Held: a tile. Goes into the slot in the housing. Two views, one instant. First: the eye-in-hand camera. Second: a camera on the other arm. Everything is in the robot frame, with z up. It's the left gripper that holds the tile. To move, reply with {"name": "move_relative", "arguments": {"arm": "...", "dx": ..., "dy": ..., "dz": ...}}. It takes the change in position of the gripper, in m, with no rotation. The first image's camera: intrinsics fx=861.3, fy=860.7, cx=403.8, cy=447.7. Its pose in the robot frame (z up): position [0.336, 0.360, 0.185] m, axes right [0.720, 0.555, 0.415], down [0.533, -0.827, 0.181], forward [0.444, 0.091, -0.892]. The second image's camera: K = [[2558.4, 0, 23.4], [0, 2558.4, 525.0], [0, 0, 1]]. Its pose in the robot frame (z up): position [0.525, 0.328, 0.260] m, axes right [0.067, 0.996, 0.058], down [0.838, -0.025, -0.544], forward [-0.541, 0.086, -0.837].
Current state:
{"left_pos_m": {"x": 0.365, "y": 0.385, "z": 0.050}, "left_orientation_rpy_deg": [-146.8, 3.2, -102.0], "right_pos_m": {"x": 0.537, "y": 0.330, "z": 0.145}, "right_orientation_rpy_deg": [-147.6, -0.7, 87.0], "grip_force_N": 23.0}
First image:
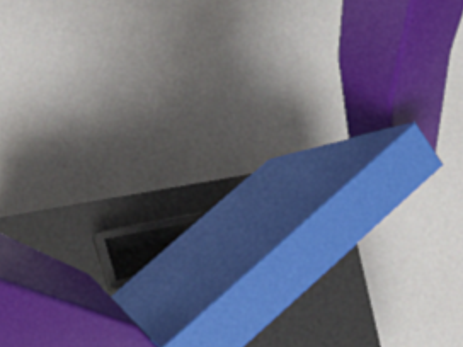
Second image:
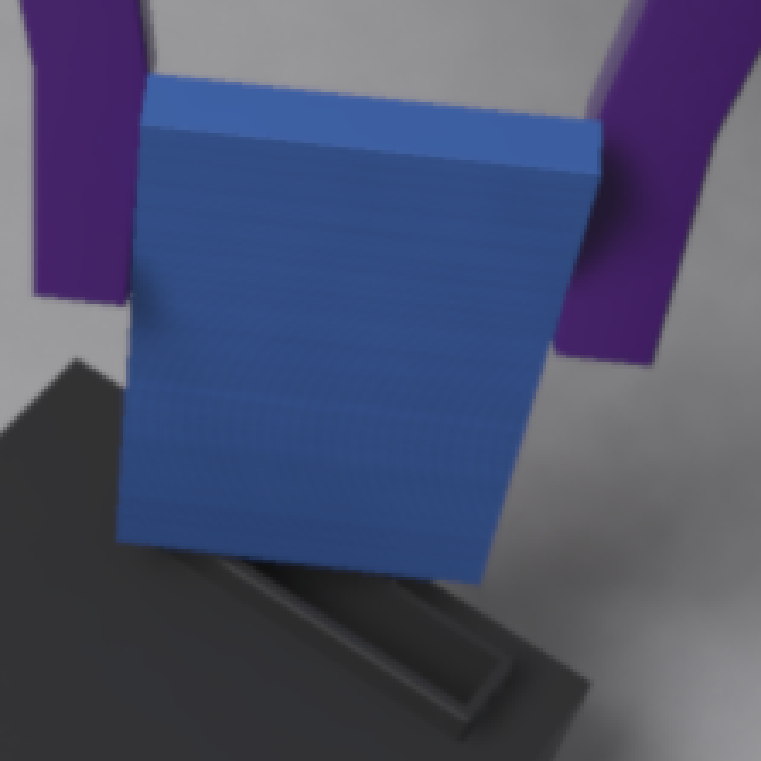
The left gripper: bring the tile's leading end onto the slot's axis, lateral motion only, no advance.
{"name": "move_relative", "arguments": {"arm": "left", "dx": 0.003, "dy": 0.004, "dz": 0.000}}
